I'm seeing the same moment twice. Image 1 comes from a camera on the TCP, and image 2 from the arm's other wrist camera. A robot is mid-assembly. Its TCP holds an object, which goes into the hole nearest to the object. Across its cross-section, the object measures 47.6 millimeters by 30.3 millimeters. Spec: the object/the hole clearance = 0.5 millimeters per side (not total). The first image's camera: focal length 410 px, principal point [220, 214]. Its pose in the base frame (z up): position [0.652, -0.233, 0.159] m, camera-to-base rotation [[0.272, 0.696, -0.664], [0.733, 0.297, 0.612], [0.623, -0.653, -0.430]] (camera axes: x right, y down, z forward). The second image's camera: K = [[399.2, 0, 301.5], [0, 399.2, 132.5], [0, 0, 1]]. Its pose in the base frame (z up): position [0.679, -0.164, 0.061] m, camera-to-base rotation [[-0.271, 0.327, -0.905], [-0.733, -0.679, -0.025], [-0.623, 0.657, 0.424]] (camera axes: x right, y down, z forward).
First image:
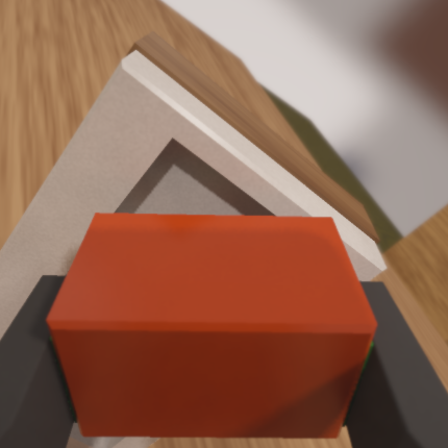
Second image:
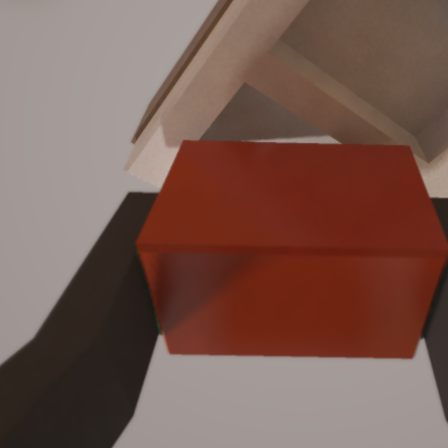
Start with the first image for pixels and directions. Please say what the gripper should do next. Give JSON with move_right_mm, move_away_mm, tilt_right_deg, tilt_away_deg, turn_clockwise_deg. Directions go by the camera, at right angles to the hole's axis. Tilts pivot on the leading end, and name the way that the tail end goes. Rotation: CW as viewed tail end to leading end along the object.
{"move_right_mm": 0.6, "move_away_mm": -1.0, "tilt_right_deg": -4, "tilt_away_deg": -2, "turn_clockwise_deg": 37}
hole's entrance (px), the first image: [218, 249]
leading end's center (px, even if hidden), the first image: [213, 269]
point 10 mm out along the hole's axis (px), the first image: [215, 277]
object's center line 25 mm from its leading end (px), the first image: [211, 365]
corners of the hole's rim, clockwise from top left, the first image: [172, 137], [340, 264], [253, 334], [96, 235]
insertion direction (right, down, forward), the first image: [0.06, -0.51, 0.86]
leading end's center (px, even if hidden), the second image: [295, 194]
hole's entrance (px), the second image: [291, 179]
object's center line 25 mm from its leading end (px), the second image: [293, 287]
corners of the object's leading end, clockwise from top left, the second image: [189, 141], [403, 146], [385, 239], [203, 235]
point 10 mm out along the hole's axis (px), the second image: [293, 209]
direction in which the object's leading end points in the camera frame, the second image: [0.00, -0.54, 0.84]
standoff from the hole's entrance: 0.0062 m
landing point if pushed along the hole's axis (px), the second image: [294, 176]
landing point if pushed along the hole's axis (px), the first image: [215, 252]
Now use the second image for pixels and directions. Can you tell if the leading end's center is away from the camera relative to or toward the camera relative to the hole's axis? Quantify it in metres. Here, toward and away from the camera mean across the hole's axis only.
toward, 0.0009 m
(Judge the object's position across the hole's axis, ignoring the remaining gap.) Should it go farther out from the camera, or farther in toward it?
Farther out from the camera, 0.9 mm.
